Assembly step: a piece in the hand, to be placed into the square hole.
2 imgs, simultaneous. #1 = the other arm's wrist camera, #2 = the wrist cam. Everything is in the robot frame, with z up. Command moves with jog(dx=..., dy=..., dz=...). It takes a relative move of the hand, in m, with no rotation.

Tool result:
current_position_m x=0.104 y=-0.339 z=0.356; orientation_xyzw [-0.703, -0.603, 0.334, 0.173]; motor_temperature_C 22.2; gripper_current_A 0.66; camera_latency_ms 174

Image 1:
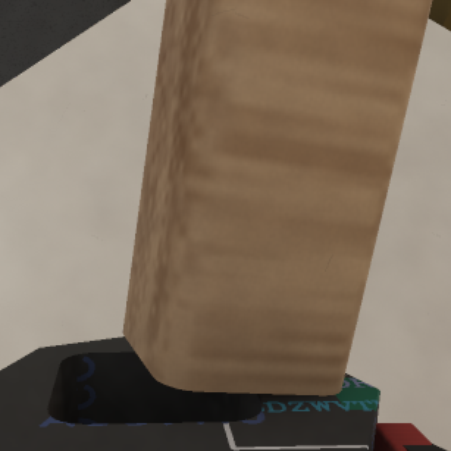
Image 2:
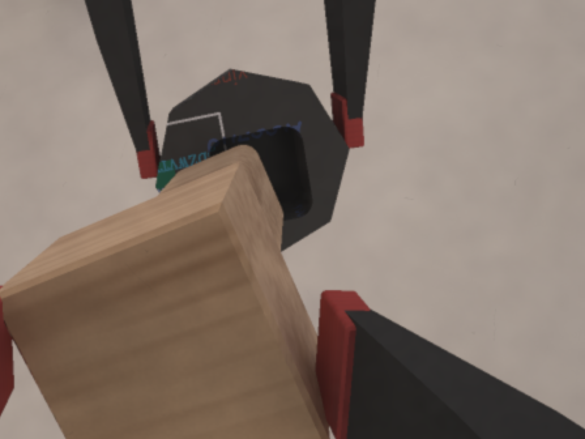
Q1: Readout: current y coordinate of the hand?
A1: -0.339
